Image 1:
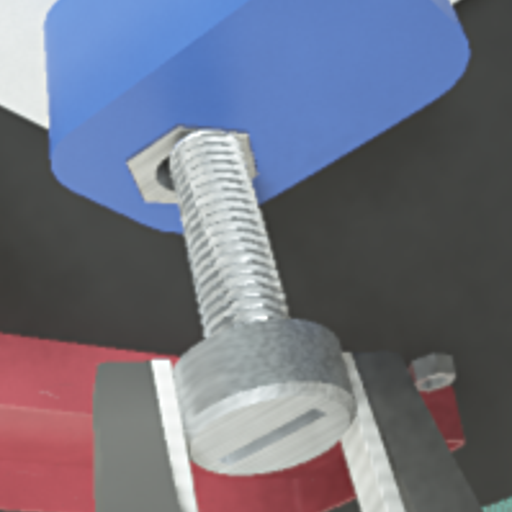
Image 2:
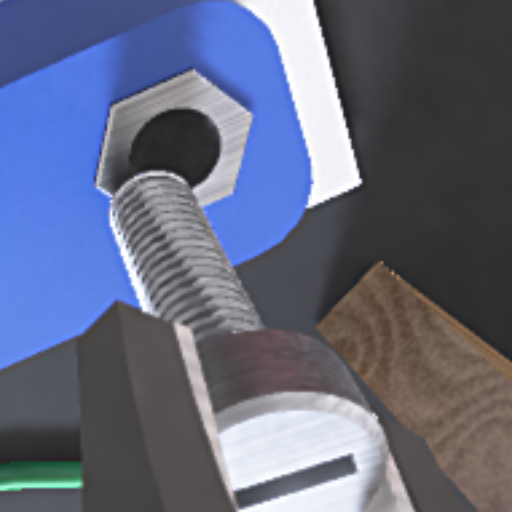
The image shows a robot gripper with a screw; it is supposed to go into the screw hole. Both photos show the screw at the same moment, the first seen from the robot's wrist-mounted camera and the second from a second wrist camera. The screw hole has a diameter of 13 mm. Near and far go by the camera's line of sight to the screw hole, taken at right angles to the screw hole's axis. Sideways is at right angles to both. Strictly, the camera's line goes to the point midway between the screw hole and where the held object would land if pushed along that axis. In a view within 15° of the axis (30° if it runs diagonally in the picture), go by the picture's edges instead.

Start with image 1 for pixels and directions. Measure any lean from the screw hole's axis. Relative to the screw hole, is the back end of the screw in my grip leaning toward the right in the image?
Yes
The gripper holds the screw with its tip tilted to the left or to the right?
The tip is tilted to the left.
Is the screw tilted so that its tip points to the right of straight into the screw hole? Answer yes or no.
no
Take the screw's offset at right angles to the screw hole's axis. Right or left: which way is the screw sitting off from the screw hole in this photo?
right
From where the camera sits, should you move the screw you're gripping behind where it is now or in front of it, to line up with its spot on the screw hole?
Behind
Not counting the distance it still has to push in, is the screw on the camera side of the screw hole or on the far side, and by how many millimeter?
On the camera side, 7 mm.
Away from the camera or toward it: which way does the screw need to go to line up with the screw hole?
away
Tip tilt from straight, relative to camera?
8° away from the camera.
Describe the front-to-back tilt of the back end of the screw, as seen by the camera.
Leaning toward the camera
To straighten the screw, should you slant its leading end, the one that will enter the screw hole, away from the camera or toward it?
toward
